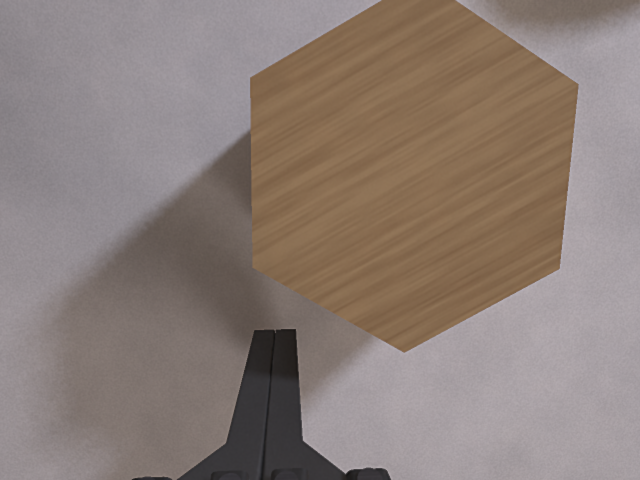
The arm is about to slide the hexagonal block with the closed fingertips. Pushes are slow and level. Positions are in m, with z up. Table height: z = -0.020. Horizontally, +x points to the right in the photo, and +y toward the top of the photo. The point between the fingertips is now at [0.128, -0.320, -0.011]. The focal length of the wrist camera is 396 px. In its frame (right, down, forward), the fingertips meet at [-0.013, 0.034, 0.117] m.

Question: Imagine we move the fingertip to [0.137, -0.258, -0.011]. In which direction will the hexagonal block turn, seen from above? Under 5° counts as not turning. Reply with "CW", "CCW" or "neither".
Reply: CW

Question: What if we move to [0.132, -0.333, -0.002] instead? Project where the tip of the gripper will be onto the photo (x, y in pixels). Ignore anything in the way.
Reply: [289, 411]
